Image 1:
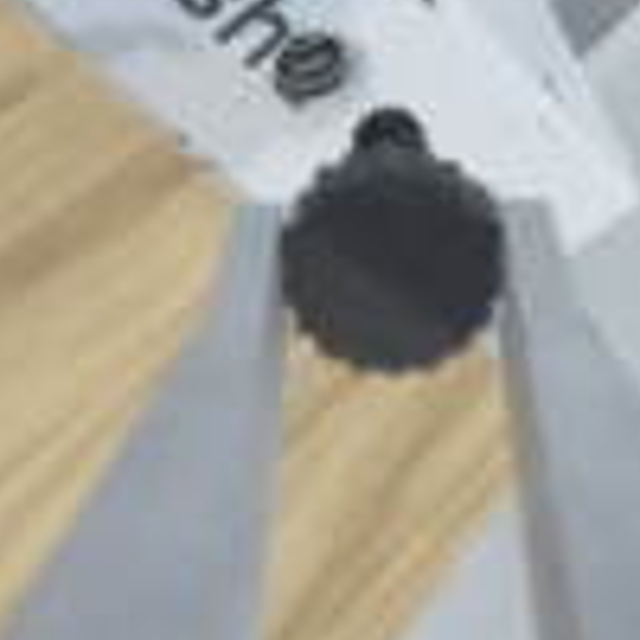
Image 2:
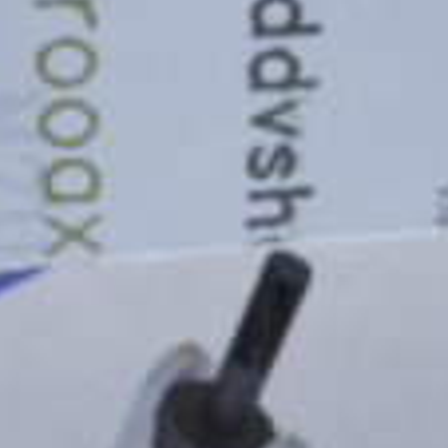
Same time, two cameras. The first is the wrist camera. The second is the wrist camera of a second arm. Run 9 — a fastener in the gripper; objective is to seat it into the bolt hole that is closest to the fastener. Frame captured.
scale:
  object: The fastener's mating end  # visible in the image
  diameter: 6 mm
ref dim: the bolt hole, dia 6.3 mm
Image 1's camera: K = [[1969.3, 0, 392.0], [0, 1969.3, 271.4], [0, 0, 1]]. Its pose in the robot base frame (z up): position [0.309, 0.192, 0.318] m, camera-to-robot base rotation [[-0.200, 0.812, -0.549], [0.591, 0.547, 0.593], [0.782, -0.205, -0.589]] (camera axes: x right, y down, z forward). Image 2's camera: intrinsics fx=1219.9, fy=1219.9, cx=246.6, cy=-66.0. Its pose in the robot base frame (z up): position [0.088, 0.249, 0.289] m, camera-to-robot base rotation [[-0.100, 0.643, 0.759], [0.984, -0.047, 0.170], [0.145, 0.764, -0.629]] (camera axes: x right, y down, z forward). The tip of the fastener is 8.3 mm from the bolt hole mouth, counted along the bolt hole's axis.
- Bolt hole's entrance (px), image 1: [314, 75]
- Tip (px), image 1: [389, 141]
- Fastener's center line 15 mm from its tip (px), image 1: [390, 206]
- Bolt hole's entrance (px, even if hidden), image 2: [256, 191]
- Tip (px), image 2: [291, 263]
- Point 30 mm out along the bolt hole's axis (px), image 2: [251, 398]
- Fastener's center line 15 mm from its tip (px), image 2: [244, 370]
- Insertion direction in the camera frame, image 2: [0.02, -0.93, -0.38]
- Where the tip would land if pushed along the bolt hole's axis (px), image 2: [293, 202]
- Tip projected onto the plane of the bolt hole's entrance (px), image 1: [370, 82]
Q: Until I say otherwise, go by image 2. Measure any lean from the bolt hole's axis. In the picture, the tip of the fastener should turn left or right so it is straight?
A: left
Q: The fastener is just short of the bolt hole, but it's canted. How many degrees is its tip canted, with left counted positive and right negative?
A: -19°
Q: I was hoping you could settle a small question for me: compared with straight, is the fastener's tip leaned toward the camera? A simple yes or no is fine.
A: No
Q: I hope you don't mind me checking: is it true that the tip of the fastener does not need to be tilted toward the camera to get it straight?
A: No
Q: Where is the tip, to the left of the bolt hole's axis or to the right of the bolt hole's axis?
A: Right
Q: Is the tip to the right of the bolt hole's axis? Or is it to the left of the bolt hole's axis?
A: Right
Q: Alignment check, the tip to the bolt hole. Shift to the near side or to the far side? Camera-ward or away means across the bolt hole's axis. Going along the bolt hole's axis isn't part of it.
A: Far side
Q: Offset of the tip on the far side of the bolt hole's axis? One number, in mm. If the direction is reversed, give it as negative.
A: -2.0
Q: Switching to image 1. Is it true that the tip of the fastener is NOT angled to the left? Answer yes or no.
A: yes
